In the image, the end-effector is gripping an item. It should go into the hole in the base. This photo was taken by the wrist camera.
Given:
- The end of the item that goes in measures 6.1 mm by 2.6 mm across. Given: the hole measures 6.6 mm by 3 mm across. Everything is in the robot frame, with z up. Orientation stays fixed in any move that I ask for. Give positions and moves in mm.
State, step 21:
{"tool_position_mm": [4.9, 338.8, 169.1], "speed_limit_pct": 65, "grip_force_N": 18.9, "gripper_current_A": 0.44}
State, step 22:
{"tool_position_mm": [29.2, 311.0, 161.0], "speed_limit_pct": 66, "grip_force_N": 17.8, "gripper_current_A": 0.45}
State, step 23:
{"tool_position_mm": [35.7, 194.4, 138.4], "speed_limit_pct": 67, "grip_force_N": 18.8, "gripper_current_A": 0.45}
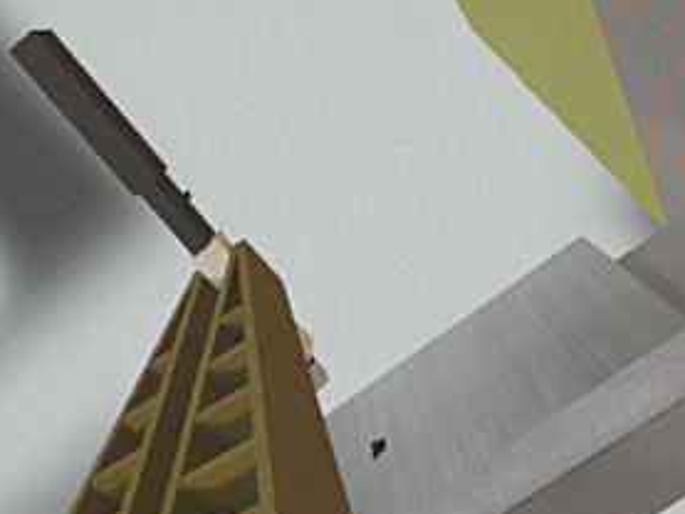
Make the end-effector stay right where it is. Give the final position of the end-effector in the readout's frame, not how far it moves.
[35.7, 194.4, 138.4]
